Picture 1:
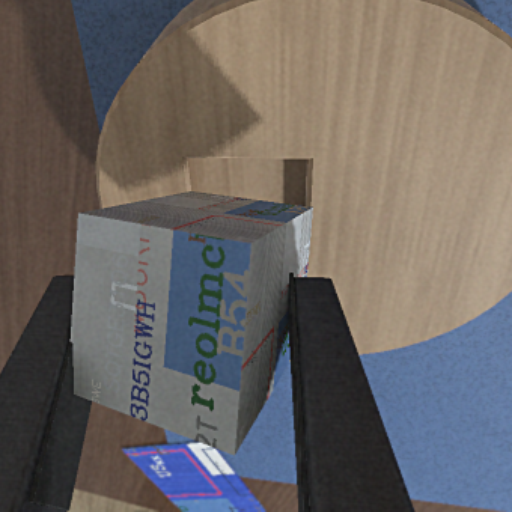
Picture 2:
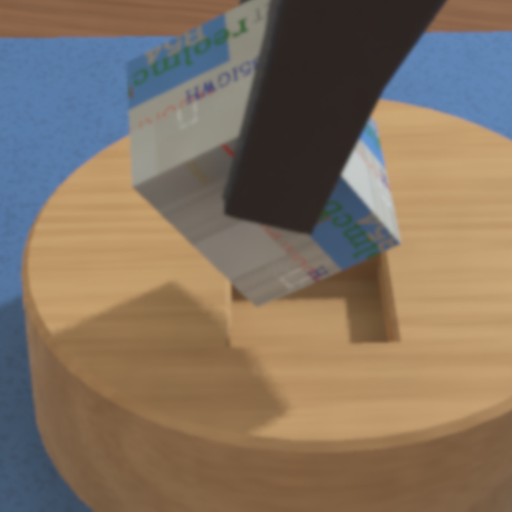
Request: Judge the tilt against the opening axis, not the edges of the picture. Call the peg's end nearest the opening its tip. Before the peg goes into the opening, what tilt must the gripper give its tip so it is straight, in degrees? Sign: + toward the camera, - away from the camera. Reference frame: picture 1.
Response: +29.3°

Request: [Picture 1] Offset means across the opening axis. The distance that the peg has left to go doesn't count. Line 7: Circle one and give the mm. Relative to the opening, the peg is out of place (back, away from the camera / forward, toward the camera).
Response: Back, away from the camera, 1 mm

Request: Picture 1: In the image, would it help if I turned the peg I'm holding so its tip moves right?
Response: No

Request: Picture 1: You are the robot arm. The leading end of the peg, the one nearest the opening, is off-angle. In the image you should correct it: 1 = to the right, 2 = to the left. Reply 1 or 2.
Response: 2

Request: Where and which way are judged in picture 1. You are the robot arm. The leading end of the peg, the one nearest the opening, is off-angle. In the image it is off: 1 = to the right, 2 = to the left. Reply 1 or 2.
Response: 1
